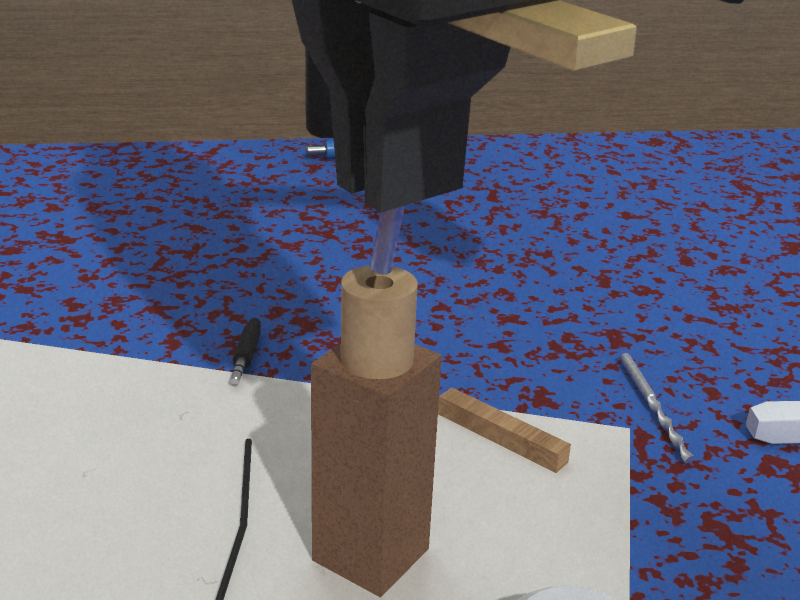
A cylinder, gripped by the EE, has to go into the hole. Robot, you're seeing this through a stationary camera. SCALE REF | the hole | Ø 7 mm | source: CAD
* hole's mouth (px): (379, 282)
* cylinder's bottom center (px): (380, 271)
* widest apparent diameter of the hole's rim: 28 px
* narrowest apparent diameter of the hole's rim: 13 px
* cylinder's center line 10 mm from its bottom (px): (387, 233)
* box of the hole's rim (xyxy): [365, 275, 393, 289]
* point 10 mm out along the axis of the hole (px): (380, 246)
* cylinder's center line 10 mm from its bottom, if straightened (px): (381, 234)
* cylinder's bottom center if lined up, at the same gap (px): (380, 257)
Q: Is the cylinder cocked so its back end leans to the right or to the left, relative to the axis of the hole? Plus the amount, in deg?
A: 9° right
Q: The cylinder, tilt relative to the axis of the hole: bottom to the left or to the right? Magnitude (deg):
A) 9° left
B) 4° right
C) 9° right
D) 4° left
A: A
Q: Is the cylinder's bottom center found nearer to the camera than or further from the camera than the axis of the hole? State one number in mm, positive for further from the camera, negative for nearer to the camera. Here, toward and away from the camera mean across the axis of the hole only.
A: -7.3
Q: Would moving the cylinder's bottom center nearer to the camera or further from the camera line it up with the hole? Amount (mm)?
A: 7.3 mm further
